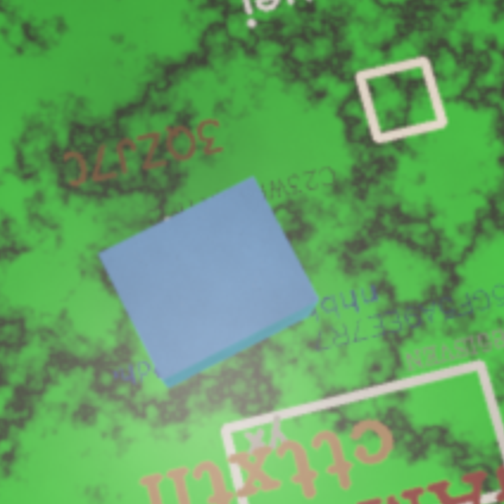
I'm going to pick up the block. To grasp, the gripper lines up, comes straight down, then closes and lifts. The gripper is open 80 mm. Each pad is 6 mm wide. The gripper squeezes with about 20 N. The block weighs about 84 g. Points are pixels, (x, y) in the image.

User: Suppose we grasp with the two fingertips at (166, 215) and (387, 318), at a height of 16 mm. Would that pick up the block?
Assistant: No
